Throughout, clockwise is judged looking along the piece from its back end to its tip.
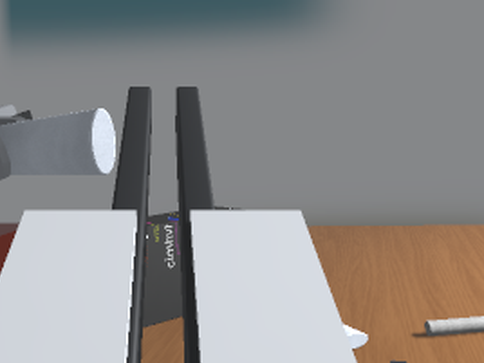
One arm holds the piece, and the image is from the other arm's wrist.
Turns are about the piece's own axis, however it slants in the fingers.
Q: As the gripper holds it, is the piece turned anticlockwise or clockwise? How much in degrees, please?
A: Anticlockwise, 16.6°
